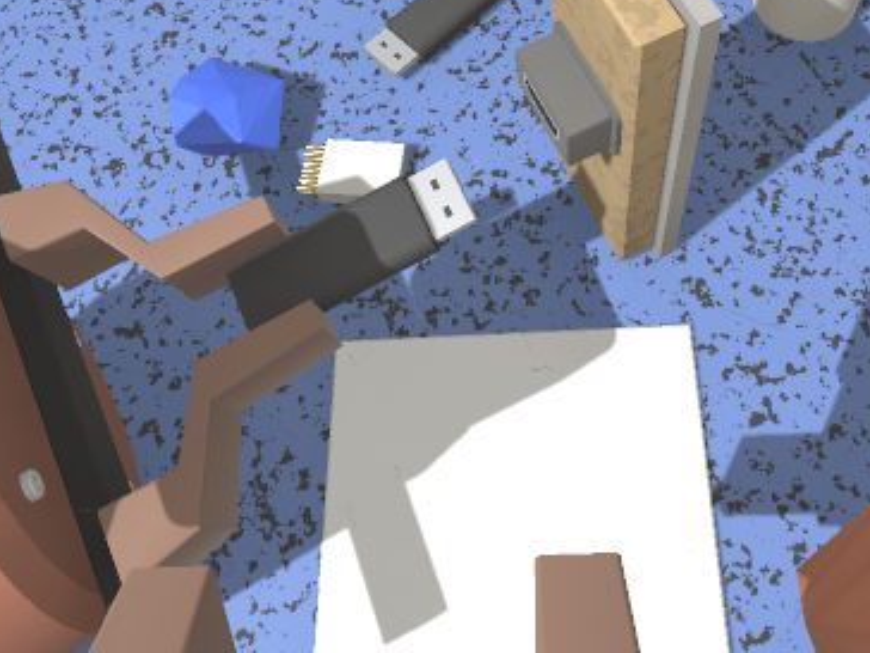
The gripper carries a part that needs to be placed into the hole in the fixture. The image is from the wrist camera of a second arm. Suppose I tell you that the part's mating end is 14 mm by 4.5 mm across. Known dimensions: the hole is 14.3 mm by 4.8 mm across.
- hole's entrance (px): [541, 108]
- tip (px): [463, 190]
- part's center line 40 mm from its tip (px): [285, 285]
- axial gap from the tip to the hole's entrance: 22 mm
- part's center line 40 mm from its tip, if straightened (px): [273, 279]
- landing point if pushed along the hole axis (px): [562, 143]
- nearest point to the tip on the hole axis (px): [444, 153]

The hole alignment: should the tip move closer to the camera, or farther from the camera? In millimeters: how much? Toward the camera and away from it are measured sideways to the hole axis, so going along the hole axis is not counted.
Unclear from this view: probably between 3 mm closer and 8 mm farther. I'd look again from closer, or from another side.

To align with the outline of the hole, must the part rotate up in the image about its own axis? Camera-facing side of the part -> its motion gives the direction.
yes

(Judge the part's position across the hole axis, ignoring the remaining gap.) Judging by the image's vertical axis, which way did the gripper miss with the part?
Down

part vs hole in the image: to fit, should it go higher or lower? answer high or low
high

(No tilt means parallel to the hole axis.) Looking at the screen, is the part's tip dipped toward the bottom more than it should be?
No

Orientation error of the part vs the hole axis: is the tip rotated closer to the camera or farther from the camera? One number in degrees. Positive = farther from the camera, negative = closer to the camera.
-10

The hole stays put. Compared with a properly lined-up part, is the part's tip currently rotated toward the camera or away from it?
The tip is rotated 10° toward the camera.
